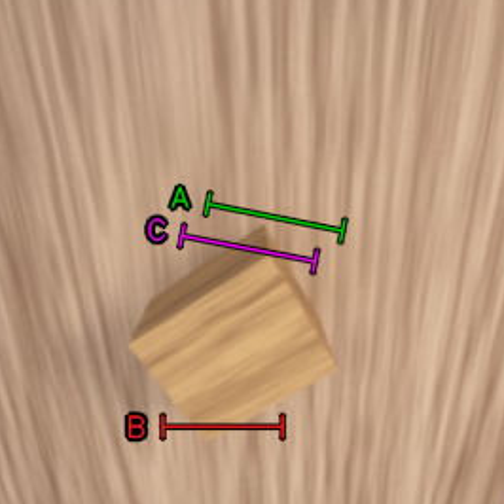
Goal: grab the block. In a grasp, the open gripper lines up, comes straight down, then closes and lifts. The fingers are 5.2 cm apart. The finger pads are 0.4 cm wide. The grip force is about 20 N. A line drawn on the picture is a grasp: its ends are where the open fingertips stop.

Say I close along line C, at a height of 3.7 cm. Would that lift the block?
No.
